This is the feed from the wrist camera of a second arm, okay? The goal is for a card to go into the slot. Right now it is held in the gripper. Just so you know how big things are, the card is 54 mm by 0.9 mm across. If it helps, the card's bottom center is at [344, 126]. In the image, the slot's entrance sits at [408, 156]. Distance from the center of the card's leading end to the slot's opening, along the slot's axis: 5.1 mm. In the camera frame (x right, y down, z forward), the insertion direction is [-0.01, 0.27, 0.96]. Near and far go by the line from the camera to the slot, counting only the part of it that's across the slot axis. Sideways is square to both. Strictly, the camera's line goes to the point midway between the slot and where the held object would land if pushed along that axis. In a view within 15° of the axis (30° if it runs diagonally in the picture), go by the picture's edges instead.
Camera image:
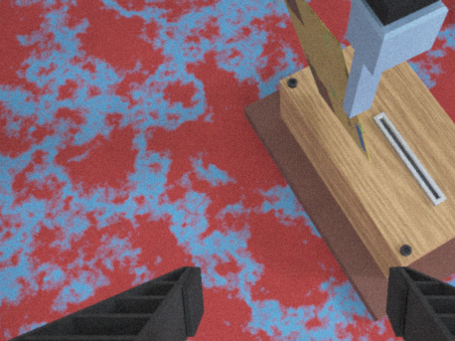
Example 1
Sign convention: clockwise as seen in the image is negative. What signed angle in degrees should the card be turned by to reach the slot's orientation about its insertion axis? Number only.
1.7
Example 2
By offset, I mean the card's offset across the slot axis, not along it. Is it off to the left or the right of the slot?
left
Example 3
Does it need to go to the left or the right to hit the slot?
right
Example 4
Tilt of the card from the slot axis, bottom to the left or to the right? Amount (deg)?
16.8 deg right
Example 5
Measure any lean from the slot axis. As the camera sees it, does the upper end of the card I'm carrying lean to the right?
No
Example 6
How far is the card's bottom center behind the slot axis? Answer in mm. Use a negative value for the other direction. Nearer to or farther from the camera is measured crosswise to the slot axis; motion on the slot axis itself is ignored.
0.5
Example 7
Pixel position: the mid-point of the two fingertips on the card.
[317, 50]
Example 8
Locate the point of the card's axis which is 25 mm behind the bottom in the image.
[335, 98]
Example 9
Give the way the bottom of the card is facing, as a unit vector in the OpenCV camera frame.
[0.28, 0.30, 0.91]
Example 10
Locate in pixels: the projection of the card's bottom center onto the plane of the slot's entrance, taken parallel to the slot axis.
[343, 131]
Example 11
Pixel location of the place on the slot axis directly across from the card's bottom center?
[411, 152]
